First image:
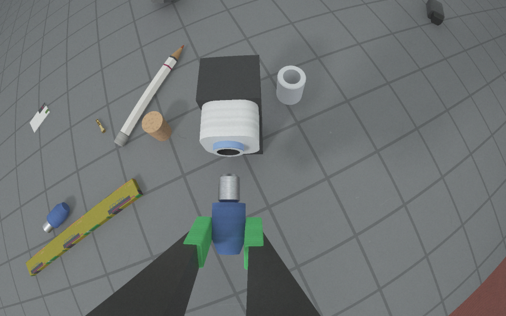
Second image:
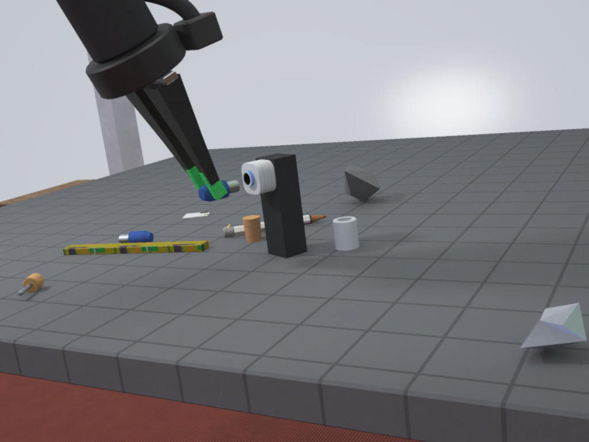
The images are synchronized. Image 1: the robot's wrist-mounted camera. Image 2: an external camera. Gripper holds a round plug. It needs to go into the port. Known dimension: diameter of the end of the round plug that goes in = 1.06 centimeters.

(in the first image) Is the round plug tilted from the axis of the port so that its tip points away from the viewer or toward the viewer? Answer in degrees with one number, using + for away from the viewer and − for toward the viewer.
0
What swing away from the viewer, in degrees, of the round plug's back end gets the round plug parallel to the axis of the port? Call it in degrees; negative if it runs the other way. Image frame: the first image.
0
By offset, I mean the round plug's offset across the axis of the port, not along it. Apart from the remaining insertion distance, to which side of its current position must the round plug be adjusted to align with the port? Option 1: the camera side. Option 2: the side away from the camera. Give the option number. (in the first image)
1
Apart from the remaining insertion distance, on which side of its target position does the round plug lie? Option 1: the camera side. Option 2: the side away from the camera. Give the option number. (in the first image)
2
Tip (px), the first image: (229, 175)
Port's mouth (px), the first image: (228, 152)
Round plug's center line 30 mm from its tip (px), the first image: (228, 237)
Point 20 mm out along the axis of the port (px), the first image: (227, 193)
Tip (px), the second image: (238, 185)
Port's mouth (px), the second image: (246, 178)
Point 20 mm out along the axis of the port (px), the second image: (228, 183)
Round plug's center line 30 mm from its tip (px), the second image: (209, 192)
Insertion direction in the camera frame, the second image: [0.79, -0.23, 0.56]
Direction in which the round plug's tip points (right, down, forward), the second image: [0.79, -0.23, 0.56]
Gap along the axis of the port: 10.4 mm
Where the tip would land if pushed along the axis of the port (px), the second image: (247, 183)
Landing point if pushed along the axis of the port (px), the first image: (229, 154)
